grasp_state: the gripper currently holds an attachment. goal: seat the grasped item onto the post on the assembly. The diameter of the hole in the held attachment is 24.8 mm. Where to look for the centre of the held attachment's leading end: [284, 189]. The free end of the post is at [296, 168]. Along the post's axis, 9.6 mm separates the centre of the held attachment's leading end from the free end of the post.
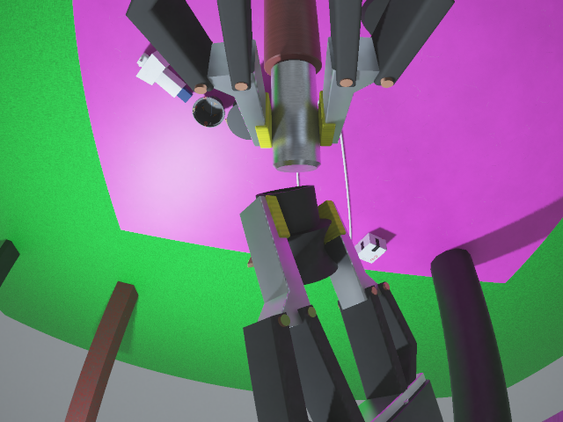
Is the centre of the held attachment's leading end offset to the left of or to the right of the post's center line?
left
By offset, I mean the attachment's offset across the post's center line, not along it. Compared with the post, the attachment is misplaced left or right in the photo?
Left
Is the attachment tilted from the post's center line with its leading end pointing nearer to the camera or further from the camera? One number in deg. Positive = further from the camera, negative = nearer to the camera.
-11.2
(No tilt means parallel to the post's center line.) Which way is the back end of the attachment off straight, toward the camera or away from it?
Away from the camera, by 11.2°.
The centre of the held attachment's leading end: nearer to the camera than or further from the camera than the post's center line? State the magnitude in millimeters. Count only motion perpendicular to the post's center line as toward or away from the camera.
Hard to tell from this view: somewhere between 0.0 mm and 12.0 mm further. I'd look again from closer, or from another side.
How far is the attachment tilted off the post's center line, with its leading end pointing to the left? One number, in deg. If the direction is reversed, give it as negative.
8.1
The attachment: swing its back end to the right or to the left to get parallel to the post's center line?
left
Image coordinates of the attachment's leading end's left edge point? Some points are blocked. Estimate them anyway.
[255, 194]
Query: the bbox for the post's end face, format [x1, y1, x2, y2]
[276, 164, 317, 172]
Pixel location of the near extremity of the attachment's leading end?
[285, 191]
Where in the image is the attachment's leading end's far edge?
[284, 188]
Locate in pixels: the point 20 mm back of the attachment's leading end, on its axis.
[291, 227]
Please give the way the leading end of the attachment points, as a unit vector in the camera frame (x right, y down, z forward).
[-0.17, -0.98, -0.13]
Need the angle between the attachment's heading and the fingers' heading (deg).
30.4
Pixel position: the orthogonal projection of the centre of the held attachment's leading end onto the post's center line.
[297, 187]
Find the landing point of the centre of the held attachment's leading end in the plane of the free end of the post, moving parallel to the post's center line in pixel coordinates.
[284, 171]
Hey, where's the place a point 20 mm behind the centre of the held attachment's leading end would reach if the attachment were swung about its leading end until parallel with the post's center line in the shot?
[285, 228]
